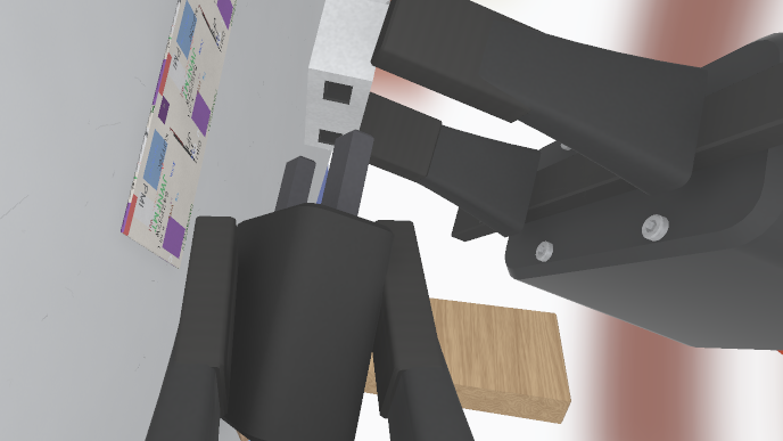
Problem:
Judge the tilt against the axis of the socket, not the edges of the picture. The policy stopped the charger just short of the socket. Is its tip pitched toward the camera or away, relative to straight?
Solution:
Its tip is pitched toward the camera.
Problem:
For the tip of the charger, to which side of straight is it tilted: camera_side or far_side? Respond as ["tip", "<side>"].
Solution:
["tip", "camera_side"]
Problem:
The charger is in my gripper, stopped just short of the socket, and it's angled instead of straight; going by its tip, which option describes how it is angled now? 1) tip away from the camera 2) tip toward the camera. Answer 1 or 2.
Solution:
2
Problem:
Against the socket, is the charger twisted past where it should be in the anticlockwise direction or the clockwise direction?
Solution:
clockwise
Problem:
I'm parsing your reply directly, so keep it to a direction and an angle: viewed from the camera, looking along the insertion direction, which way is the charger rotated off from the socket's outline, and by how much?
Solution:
clockwise 25°
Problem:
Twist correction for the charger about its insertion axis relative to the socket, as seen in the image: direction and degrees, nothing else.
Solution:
counterclockwise 25°
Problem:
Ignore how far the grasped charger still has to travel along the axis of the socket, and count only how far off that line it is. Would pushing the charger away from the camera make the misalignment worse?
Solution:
No
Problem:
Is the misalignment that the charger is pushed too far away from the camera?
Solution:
No
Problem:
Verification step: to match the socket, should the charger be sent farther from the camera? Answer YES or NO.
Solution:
YES
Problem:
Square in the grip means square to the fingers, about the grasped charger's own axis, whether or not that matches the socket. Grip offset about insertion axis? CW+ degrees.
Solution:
+22°
